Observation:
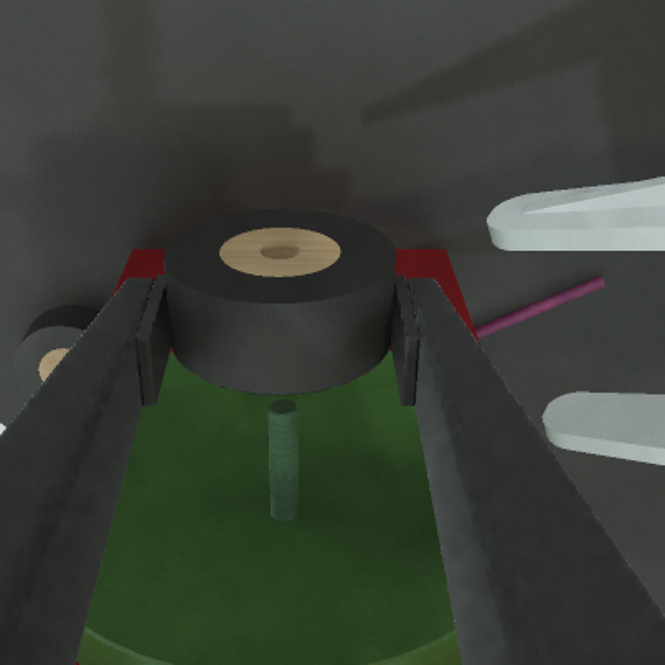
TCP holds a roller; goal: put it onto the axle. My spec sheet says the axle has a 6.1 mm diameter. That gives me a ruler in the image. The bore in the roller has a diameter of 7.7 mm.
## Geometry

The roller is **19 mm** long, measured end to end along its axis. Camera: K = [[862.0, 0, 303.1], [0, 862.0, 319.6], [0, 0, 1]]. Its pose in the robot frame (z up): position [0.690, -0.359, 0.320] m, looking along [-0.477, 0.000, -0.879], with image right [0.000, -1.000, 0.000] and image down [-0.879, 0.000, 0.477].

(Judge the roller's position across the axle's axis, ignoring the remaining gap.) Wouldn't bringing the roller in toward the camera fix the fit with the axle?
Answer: Yes
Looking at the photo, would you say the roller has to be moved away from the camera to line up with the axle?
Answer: No
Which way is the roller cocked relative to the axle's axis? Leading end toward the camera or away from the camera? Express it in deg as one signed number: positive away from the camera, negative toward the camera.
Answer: 0.0
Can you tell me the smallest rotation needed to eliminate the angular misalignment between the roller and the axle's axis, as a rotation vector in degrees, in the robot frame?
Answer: [0, 0, 0]
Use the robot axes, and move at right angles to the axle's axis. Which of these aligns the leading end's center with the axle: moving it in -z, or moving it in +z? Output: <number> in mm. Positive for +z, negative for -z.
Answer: +2
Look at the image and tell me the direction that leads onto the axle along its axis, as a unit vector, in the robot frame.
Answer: [-1.00, 0.00, 0.00]
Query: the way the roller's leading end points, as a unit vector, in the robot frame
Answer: [-1.00, 0.00, 0.00]
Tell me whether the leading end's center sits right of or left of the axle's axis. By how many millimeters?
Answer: 0 mm
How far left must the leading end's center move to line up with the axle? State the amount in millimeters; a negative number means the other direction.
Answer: 0
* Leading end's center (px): (281, 337)
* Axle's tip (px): (282, 406)
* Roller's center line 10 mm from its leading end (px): (280, 292)
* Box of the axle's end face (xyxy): [267, 398, 297, 414]
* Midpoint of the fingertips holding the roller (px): (281, 306)
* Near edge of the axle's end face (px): (282, 414)
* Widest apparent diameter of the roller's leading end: 220 px
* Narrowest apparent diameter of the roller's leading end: 109 px
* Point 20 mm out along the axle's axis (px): (281, 320)
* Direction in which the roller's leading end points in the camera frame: [0.00, 0.88, 0.48]
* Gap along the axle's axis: 15 mm
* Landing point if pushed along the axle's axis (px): (282, 399)
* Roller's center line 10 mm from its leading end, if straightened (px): (280, 292)
